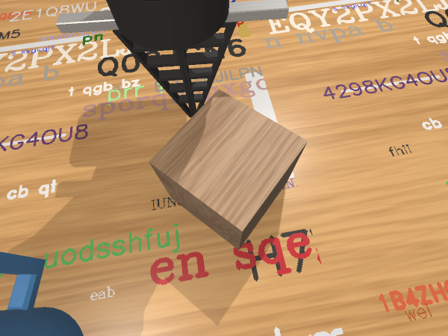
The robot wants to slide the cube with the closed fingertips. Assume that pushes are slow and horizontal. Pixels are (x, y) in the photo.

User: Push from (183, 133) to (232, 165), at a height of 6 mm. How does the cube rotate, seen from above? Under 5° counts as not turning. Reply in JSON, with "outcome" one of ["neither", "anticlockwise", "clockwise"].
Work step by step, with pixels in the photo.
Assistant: In the photo, it goes mostly right.
The center of mass is at (229, 174). Projected to the push's height, it's at (229, 188).
The push's line passes above the center of mass.
Pushing right, above the center of mass, turns it clockwise.
Answer: {"outcome": "clockwise"}
